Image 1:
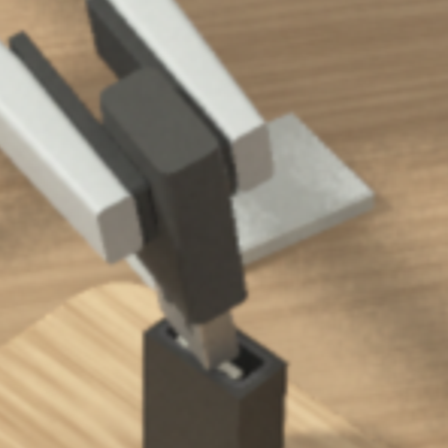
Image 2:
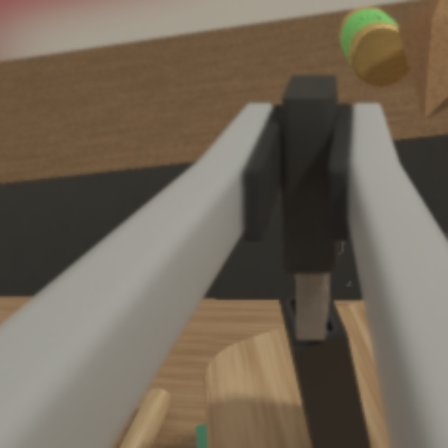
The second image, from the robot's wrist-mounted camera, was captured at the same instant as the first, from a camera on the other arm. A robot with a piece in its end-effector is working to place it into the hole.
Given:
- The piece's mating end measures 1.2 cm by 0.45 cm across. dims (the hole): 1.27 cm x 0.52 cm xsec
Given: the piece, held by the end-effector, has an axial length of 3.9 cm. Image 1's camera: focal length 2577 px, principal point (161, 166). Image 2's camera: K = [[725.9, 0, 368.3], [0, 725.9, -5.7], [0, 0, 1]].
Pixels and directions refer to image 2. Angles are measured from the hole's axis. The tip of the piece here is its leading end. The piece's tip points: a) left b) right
a

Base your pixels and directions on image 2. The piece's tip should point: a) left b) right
b

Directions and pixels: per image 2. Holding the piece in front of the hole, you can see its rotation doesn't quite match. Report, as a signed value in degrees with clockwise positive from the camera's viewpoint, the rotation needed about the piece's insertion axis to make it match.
-15.7 degrees

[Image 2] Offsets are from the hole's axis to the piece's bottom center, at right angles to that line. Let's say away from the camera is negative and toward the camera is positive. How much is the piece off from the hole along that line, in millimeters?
+2.6 mm

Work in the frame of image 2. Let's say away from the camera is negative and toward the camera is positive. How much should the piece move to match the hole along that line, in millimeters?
-2.6 mm

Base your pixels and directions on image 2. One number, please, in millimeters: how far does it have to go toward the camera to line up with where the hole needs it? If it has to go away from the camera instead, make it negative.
-2.6 mm
